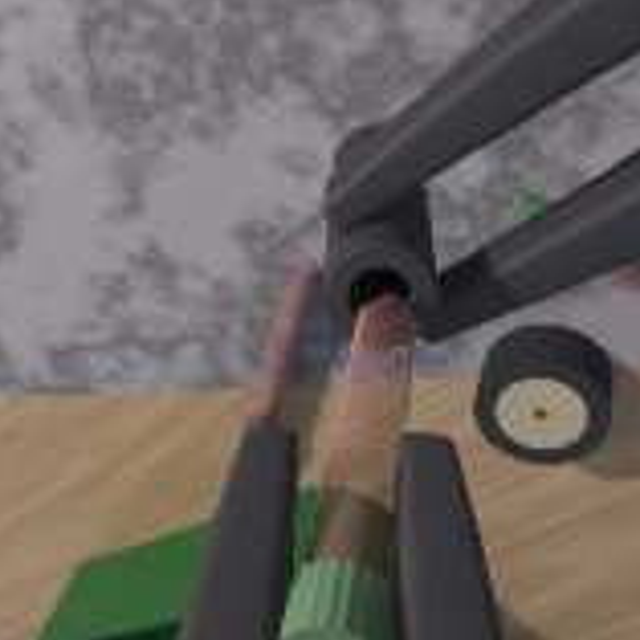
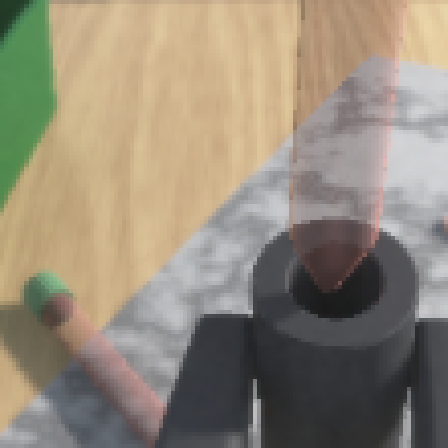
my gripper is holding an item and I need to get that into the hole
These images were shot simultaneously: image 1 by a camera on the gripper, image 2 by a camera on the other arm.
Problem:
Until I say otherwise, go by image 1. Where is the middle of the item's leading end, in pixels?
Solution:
(391, 299)

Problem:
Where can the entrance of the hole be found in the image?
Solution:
(381, 298)

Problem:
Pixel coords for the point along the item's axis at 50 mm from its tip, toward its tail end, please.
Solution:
(360, 484)

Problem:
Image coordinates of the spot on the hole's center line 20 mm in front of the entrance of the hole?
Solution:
(382, 360)

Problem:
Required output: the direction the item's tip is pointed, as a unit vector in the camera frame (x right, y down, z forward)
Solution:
[0.14, -0.48, 0.87]

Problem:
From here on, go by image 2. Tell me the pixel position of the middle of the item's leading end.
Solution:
(327, 285)

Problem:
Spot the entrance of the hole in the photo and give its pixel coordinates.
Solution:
(335, 279)

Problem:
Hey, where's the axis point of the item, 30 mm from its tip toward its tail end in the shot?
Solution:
(347, 66)

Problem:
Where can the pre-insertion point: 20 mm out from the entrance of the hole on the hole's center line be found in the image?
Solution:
(338, 154)

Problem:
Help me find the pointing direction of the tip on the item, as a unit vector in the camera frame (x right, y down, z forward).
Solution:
[-0.06, 0.74, 0.68]

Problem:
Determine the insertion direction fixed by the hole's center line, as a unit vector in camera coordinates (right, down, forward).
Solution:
[0.00, 0.68, 0.73]

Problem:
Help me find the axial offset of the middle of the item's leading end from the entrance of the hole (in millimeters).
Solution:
0.8 mm

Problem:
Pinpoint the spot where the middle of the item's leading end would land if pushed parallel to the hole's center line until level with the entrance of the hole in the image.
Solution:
(327, 289)

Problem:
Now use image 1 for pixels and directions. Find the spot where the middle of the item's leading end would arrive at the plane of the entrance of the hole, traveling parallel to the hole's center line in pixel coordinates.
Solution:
(391, 297)

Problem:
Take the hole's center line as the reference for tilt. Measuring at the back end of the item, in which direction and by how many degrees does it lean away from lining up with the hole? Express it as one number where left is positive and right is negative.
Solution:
+6°

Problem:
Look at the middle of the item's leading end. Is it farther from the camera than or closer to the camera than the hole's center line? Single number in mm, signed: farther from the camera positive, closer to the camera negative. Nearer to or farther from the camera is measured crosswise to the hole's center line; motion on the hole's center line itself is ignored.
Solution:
-0.1

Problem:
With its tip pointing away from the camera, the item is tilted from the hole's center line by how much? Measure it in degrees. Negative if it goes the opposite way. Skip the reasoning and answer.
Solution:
0
